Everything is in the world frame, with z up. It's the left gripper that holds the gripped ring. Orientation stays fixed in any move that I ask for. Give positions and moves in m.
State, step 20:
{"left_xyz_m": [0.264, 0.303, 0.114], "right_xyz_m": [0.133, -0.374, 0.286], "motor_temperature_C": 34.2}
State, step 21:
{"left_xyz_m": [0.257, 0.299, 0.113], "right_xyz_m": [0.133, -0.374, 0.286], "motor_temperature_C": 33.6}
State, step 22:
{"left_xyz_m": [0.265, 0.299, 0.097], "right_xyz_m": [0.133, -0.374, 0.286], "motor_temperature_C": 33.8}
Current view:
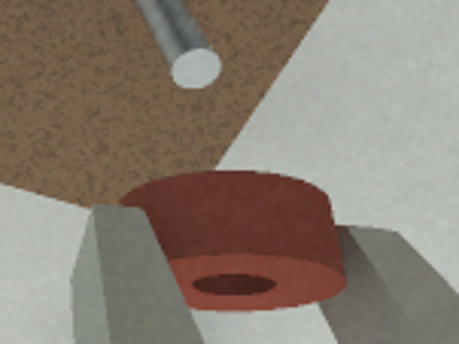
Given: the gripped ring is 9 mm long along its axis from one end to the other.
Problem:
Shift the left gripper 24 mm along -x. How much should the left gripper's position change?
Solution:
[-0.024, 0.000, 0.000]
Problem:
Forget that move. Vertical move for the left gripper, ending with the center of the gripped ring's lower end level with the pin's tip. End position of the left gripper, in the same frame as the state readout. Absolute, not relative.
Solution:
[0.265, 0.299, 0.070]
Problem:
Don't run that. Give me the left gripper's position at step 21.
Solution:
[0.257, 0.299, 0.113]
